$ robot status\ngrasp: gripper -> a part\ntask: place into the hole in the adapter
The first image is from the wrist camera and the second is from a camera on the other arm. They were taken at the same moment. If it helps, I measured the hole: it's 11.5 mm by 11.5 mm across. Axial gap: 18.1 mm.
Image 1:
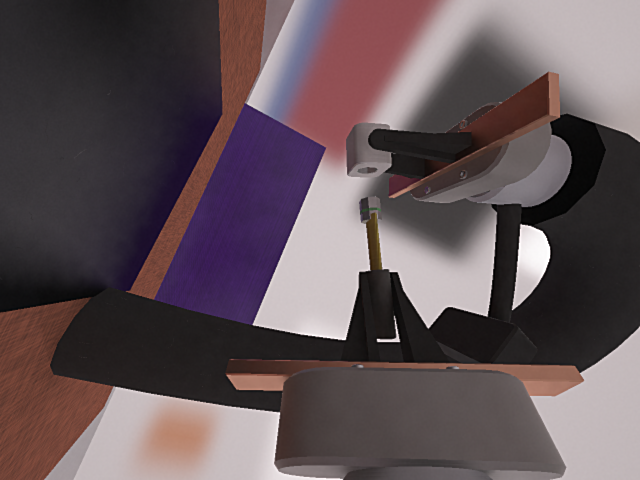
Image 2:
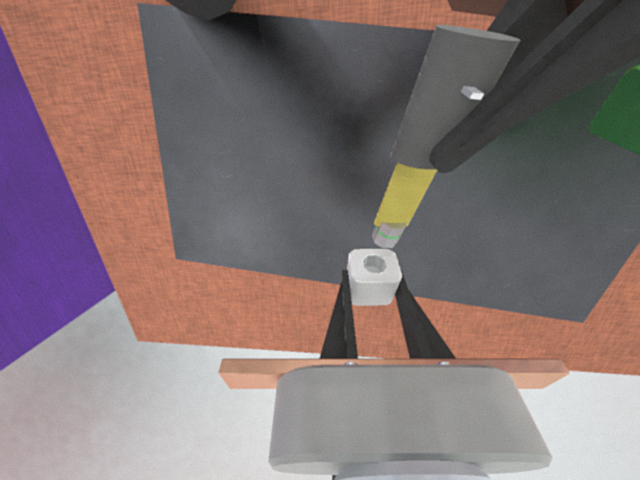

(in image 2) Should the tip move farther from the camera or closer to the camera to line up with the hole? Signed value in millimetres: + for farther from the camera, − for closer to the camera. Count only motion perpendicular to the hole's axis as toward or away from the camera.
-1

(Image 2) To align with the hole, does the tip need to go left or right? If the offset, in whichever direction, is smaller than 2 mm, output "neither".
neither

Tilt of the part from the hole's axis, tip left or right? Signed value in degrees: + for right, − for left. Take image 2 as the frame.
-7

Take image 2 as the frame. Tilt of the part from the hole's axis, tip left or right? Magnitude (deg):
7° left
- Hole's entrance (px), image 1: (367, 170)
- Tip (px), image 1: (369, 199)
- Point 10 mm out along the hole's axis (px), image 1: (367, 187)
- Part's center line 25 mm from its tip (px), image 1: (373, 241)
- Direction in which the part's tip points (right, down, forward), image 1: [-0.06, -0.98, 0.18]
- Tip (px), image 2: (384, 239)
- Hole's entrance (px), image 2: (374, 263)
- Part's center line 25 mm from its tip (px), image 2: (403, 197)
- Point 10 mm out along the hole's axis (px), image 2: (377, 250)
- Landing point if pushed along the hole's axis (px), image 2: (377, 263)
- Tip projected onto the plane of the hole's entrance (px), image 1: (368, 169)
